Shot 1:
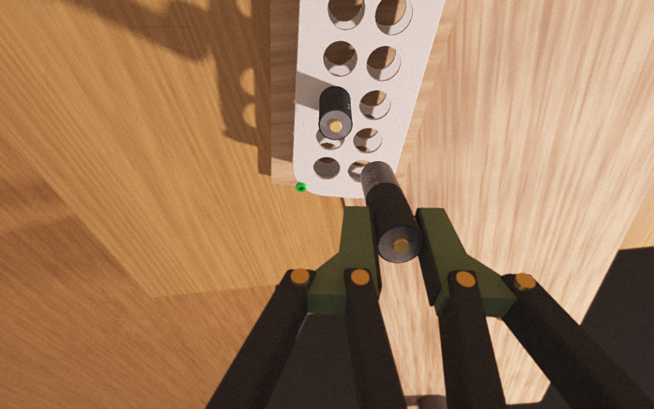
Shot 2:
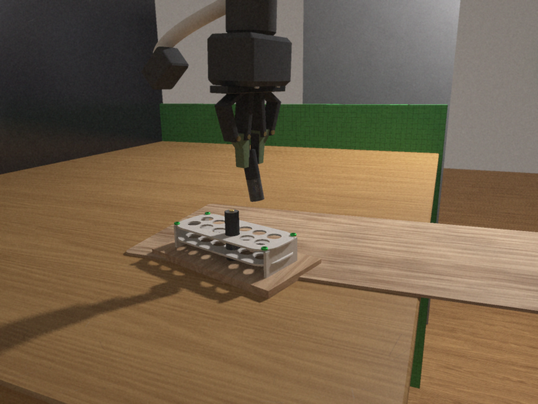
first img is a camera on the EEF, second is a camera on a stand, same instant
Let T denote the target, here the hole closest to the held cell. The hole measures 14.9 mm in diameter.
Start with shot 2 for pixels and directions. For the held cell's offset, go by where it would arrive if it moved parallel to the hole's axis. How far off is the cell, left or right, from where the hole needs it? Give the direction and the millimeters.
1.1 mm left
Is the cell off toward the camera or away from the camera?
away from the camera
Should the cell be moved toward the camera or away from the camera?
toward the camera
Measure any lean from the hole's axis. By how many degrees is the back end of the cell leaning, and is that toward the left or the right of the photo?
9°, toward the left.
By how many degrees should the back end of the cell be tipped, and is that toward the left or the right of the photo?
9°, toward the right.
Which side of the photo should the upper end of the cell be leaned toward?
The right.
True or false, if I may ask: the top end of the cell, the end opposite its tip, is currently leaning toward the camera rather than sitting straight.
False
